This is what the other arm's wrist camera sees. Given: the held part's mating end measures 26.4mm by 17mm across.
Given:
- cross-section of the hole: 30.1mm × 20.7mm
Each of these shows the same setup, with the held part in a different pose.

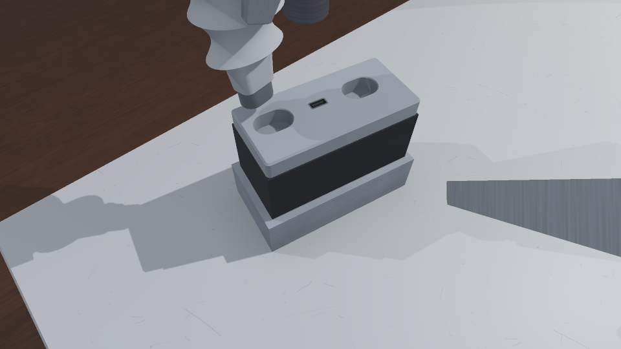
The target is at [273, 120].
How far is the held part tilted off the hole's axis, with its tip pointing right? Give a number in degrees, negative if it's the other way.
5

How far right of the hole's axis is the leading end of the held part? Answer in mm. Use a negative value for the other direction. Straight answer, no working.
-9.6

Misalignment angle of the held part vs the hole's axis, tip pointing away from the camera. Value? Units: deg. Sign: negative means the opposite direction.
-6
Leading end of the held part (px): [257, 98]
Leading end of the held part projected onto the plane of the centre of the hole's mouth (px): [258, 110]
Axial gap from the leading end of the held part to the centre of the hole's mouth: 12.0 mm

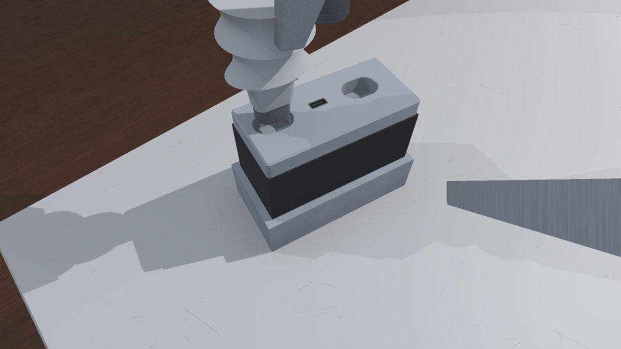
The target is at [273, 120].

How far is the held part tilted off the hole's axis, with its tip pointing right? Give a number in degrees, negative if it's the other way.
0

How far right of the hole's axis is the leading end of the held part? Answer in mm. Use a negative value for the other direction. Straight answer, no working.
0.0

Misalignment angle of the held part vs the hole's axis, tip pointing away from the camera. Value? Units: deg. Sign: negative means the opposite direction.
0
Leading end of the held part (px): [272, 114]
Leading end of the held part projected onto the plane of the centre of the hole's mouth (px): [273, 120]
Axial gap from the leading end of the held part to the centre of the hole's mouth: 6.7 mm

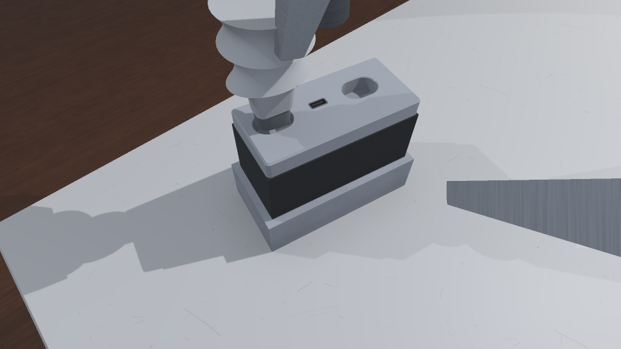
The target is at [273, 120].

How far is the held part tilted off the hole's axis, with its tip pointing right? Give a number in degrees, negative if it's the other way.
0

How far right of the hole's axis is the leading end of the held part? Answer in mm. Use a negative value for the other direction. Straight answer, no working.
0.0

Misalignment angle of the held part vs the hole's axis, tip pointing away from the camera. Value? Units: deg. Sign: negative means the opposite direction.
0
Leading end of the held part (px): [273, 120]
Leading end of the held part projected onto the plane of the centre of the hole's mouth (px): [273, 121]
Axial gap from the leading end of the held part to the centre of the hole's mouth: 1.2 mm

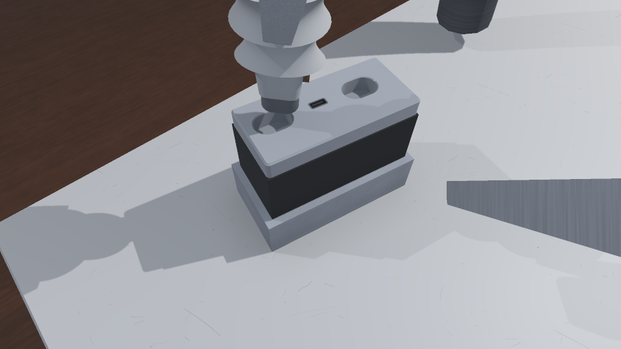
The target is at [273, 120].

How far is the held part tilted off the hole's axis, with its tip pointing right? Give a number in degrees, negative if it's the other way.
-3

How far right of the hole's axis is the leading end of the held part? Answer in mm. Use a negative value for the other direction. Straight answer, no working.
5.8

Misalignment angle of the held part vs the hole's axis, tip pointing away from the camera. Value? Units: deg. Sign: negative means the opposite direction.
1
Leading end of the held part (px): [280, 105]
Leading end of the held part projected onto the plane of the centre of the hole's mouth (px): [280, 117]
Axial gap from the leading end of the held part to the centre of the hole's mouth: 12.6 mm

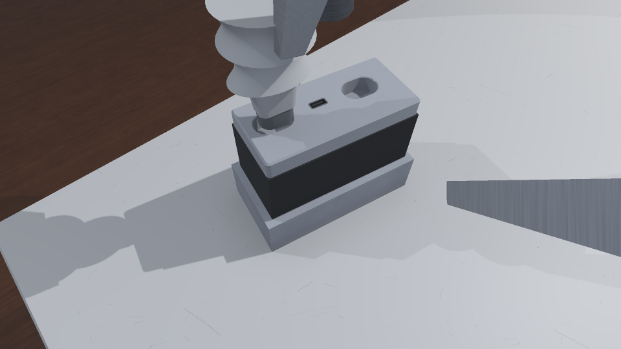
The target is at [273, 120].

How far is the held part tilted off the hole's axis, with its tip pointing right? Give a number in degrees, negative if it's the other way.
2

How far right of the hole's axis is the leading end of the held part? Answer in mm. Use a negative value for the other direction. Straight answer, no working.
2.1

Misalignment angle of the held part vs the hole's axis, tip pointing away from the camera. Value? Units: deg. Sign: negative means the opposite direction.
1
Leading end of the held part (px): [276, 119]
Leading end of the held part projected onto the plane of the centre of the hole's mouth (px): [276, 124]
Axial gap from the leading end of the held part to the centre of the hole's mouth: 5.0 mm

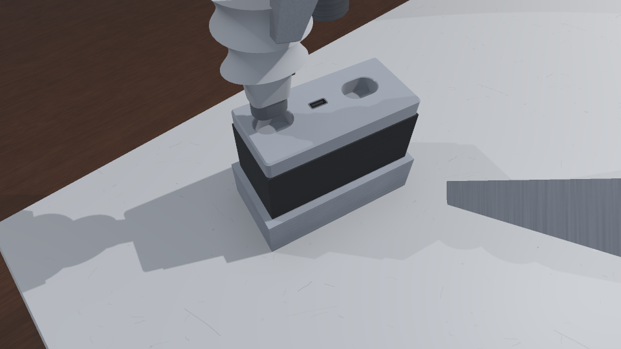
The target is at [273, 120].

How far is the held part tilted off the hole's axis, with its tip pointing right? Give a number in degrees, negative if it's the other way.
0

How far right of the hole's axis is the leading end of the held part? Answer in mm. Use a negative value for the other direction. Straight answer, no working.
-1.8

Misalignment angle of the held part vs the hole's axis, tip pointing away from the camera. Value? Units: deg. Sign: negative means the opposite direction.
0
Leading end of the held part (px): [269, 110]
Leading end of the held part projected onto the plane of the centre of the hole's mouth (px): [270, 122]
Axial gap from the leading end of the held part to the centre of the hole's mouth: 11.9 mm

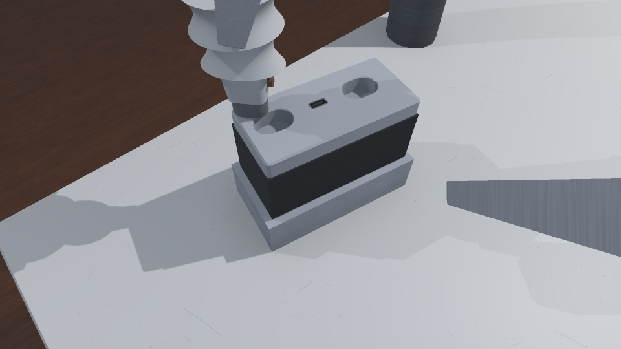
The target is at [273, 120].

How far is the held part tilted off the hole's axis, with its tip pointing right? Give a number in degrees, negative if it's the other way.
1

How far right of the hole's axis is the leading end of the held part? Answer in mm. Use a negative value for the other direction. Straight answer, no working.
-14.9

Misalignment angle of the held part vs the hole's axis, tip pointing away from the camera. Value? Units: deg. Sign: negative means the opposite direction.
-3
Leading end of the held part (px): [251, 110]
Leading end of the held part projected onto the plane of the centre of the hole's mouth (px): [251, 111]
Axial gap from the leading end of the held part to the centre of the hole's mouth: 0.8 mm

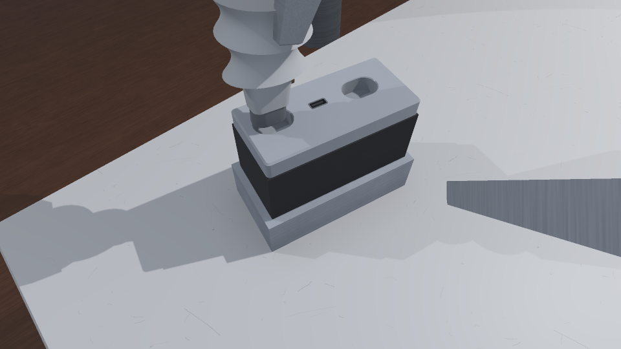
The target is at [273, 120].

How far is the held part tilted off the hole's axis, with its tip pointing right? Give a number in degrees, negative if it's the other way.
-2

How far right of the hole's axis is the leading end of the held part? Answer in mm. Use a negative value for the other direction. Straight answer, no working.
-3.0

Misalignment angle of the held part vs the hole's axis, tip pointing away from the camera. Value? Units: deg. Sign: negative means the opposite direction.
-5
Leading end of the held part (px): [268, 118]
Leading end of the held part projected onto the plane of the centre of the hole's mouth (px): [269, 122]
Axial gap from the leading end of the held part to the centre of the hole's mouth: 4.3 mm
